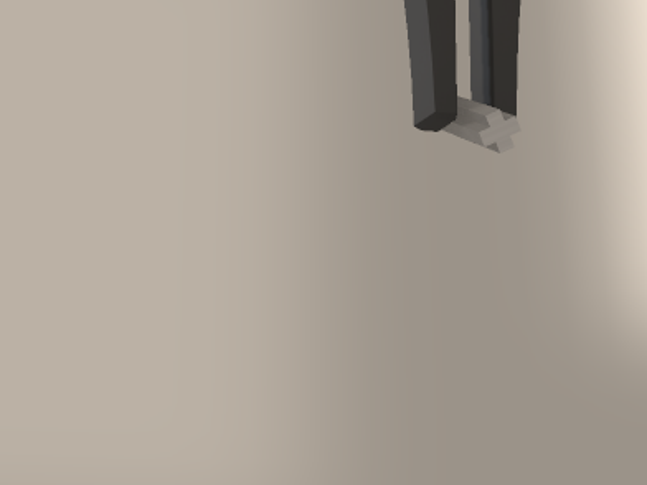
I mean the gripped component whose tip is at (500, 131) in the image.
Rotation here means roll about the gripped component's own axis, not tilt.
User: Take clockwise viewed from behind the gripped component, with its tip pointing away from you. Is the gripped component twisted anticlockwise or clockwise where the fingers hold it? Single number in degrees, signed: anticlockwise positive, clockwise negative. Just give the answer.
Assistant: -28.2

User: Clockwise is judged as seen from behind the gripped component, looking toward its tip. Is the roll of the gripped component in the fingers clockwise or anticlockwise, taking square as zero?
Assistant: clockwise

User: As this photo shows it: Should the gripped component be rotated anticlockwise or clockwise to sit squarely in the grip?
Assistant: clockwise
